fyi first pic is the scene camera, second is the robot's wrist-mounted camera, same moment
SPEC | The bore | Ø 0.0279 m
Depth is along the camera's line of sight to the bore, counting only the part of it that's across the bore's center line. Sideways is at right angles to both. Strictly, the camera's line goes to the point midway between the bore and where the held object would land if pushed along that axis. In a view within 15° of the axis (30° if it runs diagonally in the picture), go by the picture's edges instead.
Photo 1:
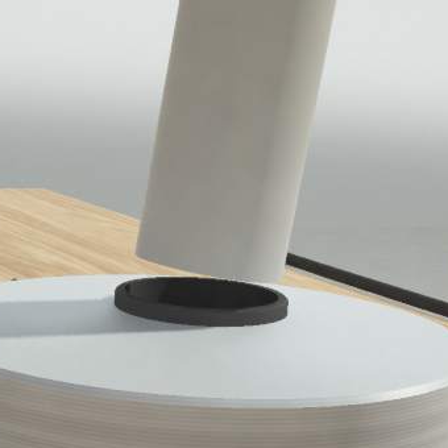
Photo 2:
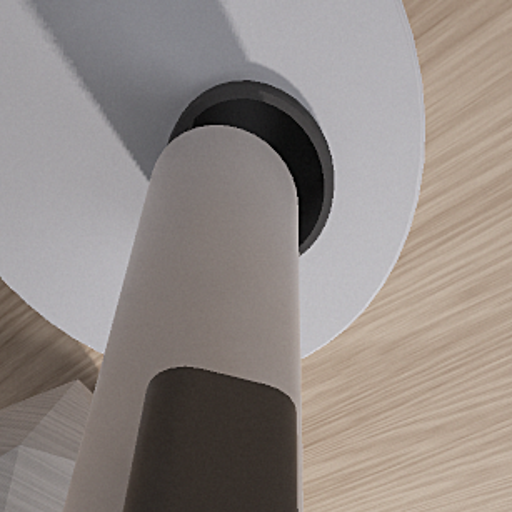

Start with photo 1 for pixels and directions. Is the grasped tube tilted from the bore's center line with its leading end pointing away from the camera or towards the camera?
towards

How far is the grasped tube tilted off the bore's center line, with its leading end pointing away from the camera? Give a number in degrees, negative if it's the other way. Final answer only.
-3

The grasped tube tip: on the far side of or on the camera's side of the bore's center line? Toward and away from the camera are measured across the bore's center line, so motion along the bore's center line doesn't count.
camera's side

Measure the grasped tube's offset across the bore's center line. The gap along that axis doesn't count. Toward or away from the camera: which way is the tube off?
Toward the camera

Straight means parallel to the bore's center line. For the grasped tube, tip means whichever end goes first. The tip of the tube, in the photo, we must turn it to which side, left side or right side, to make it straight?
right

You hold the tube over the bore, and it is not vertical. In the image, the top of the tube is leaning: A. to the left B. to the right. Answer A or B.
B

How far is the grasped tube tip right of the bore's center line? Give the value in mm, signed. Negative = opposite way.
0.8

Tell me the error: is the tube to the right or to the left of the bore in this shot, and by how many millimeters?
To the right, 0.8 millimeters
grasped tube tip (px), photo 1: x=208, y=267
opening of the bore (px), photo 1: x=201, y=292
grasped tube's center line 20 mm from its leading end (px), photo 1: x=229, y=154
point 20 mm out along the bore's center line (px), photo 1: x=209, y=181
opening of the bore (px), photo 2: x=248, y=189
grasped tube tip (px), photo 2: x=224, y=207
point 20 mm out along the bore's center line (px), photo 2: x=234, y=240
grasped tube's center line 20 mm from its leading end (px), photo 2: x=216, y=276
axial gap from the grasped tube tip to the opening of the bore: 5.3 mm
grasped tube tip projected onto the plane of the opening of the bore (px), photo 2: x=228, y=195
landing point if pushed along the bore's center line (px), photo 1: x=206, y=296
